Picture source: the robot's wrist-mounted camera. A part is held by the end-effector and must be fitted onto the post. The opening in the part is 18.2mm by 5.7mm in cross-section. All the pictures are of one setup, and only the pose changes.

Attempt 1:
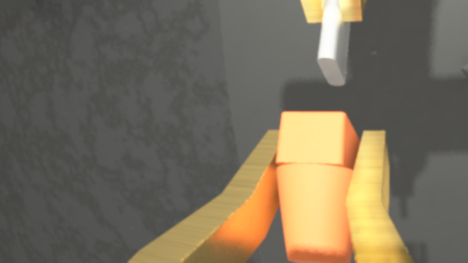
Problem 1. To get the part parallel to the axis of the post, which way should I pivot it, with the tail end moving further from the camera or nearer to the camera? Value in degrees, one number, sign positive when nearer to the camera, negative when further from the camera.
0

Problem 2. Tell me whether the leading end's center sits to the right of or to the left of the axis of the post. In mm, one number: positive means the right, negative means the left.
0.0

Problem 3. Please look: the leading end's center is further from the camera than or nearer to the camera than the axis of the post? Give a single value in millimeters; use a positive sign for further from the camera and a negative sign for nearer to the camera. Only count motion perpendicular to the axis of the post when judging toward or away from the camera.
0.0

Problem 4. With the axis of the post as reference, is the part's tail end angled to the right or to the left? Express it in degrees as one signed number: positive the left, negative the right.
0
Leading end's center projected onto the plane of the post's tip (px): (331, 72)

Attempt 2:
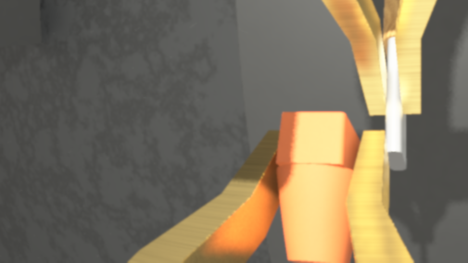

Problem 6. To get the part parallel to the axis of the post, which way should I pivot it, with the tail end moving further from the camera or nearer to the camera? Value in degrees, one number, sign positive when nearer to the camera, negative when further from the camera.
5

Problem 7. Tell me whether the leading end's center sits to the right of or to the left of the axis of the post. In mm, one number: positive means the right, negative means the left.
-21.1

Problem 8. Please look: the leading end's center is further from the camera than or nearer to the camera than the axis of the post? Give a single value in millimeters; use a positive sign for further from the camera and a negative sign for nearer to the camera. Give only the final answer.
-23.5
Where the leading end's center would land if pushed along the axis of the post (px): (326, 127)

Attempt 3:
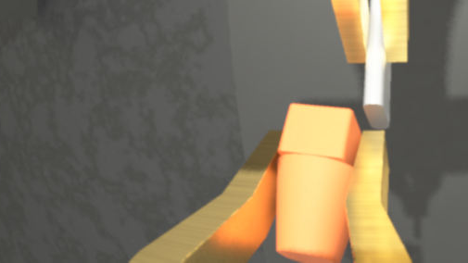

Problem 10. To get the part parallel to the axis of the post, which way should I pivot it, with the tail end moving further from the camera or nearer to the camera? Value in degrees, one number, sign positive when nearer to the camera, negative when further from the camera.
-3

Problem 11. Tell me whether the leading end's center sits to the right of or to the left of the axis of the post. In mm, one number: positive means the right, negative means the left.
-12.0

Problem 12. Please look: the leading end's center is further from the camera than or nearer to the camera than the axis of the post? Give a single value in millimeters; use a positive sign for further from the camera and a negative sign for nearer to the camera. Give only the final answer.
2.4

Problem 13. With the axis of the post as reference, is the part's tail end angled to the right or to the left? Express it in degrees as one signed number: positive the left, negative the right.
7
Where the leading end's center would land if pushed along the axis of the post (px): (333, 117)

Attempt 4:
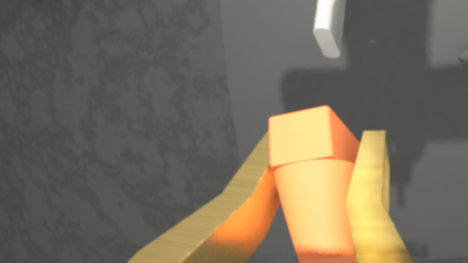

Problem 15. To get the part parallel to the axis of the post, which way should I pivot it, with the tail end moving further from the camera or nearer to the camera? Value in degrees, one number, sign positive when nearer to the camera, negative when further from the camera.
-5

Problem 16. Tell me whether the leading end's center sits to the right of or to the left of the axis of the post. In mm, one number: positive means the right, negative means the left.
0.0

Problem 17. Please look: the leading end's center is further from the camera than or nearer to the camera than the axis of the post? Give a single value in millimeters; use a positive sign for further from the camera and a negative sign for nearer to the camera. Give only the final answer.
-0.1

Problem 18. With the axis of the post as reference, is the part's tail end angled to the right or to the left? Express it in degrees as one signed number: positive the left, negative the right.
-8
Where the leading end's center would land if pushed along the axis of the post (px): (327, 43)
